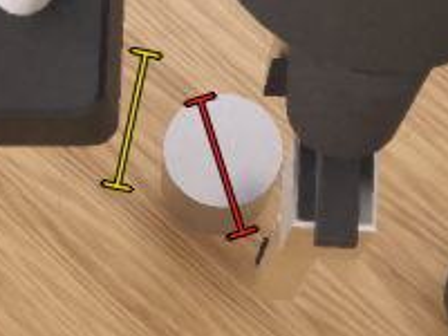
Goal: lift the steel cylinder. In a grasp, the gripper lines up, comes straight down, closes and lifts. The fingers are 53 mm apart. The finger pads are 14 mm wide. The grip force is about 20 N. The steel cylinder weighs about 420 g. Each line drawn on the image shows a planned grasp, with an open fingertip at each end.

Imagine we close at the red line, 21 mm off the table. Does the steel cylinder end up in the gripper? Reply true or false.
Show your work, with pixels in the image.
Open fingertips: (200, 99) and (242, 233)
Way in: clear.
The fingers overlap it by 17 mm from their tips.
Width at the pads: 41 mm
Once gripped, the pads press on it head-on.
Weight: about 420 g
Center of mass: (219, 166), 0 mm horizontally from the middle of where it's gripped
The pads can hold that.
Answer: true
